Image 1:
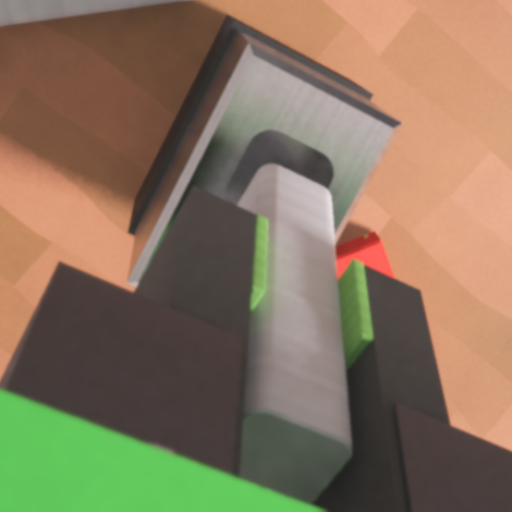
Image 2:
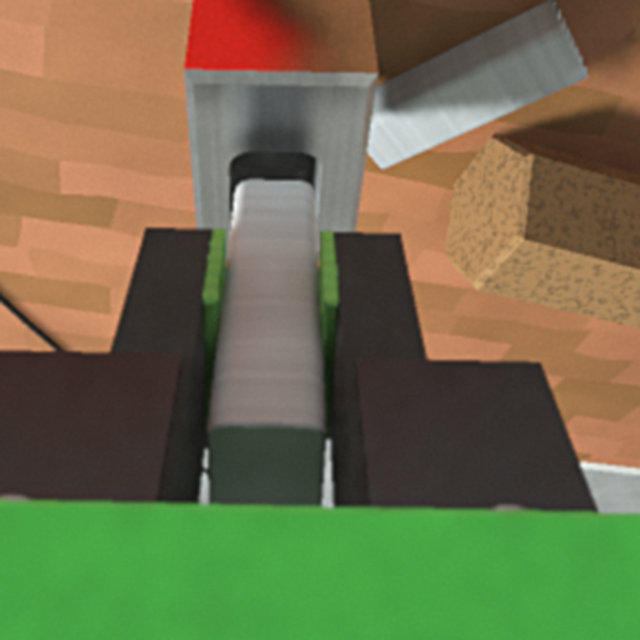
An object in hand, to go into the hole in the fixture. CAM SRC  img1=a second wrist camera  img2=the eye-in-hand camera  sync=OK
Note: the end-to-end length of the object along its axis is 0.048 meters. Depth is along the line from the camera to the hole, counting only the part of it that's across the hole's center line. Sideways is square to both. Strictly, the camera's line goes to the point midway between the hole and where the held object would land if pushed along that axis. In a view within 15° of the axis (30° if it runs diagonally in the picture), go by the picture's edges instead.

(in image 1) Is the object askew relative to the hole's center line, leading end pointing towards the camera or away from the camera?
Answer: Towards

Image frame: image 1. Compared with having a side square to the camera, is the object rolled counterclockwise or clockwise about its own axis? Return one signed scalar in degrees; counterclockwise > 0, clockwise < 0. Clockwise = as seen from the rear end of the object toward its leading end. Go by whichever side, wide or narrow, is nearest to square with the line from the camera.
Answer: -27

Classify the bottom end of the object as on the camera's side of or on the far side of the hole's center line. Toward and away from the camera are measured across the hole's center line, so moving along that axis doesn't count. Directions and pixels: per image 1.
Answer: Far side

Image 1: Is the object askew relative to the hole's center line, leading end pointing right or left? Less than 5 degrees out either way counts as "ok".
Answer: Right

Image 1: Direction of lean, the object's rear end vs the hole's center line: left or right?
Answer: Left

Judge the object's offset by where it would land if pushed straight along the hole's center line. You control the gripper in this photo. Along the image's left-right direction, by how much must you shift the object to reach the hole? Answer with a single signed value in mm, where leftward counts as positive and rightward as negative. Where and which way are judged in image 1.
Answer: -1.0 mm

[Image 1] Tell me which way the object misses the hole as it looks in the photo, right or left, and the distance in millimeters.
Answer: Left, 1.0 millimeters

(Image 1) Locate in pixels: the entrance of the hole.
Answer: (274, 194)

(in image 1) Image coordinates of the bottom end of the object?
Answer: (275, 216)

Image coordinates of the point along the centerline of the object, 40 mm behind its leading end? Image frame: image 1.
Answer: (269, 414)

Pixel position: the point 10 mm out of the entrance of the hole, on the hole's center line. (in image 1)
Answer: (281, 211)

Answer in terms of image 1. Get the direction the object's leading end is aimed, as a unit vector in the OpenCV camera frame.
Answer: [0.01, -0.51, 0.86]

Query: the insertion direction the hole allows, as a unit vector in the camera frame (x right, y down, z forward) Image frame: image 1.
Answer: [-0.12, -0.26, 0.96]

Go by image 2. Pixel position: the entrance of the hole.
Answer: (274, 193)

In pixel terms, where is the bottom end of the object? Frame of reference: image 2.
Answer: (274, 224)

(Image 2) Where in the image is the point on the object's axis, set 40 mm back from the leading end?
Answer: (268, 419)

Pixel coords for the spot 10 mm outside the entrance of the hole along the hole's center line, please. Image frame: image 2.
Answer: (274, 241)

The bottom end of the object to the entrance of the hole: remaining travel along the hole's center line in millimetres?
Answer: 7.9 mm

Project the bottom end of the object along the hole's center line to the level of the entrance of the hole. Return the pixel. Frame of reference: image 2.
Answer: (274, 187)

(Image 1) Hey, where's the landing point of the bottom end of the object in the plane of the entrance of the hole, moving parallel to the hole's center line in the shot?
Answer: (270, 201)

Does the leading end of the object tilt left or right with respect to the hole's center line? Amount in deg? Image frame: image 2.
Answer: Right, 1 degree

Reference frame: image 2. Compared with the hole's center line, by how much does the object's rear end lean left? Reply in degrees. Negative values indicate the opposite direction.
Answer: +1

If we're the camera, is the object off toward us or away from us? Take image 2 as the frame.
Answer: toward us
